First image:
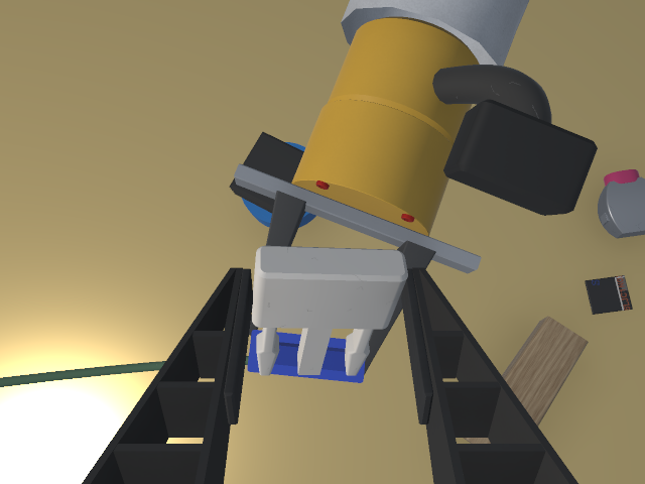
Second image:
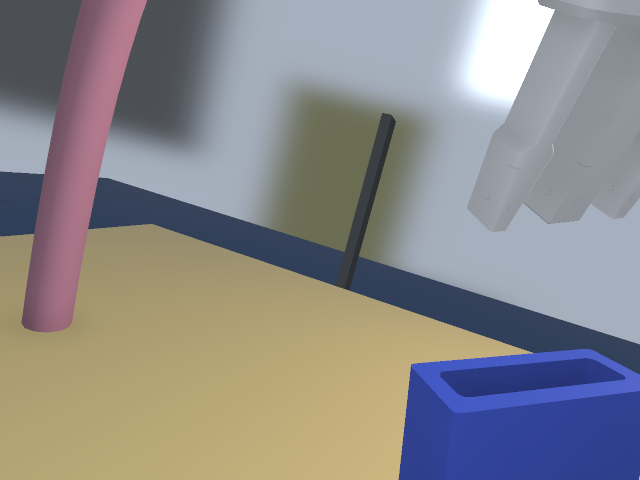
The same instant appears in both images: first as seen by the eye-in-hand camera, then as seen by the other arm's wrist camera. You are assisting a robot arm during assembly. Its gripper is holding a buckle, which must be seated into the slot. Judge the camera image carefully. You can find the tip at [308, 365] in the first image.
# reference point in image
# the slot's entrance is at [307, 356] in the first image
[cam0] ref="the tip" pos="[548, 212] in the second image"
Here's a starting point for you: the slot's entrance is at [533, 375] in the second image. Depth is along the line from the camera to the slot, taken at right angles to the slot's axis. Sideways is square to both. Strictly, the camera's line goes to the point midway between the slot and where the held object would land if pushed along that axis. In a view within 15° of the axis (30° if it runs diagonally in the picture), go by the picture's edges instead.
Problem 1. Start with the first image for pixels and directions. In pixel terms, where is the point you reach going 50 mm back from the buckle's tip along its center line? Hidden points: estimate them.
[331, 267]

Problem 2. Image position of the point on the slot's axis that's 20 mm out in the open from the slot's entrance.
[310, 354]

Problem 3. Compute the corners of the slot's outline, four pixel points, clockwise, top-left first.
[260, 340], [356, 350], [354, 372], [257, 362]

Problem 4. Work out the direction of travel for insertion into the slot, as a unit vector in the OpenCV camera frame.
[-0.07, 0.20, 0.98]

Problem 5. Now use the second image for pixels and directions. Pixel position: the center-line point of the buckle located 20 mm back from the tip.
[619, 94]

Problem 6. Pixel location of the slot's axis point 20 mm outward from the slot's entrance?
[553, 264]

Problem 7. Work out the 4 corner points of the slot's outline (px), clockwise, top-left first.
[435, 372], [591, 357], [630, 378], [461, 398]

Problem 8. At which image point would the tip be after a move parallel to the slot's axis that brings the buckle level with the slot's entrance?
[522, 365]

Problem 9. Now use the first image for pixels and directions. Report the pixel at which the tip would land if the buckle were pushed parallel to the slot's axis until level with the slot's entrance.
[304, 366]

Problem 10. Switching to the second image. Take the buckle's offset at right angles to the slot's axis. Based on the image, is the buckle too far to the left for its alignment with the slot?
Yes

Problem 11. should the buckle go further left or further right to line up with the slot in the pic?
further right

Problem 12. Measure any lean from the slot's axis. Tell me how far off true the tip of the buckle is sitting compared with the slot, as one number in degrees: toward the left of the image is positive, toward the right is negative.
18°

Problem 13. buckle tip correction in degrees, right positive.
18

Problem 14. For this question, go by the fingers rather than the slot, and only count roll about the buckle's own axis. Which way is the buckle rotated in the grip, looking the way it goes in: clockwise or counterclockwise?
counterclockwise

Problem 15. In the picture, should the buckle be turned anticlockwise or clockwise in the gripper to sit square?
clockwise

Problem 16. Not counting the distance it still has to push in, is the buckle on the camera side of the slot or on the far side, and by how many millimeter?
On the far side, 3.0 mm.

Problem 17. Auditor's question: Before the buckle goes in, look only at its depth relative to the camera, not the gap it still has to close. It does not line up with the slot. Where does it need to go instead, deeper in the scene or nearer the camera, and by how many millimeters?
Nearer the camera, 3.0 mm

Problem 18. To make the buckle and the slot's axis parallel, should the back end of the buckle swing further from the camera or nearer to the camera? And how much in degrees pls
Further, 21 degrees

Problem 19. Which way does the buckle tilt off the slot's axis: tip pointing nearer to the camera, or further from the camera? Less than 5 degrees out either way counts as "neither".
Further

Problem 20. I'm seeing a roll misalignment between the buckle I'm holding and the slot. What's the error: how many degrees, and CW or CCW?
7° CCW
